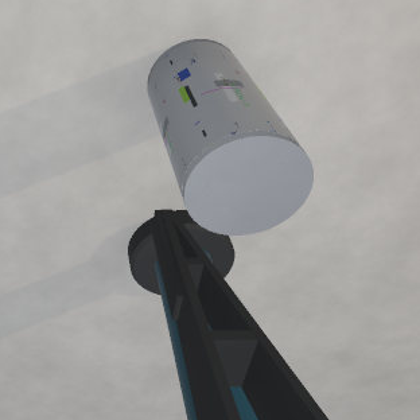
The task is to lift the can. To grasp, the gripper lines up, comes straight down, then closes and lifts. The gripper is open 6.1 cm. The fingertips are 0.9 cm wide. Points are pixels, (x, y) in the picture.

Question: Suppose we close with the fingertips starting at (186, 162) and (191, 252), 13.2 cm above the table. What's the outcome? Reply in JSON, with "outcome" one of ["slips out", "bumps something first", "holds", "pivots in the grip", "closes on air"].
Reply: {"outcome": "closes on air"}
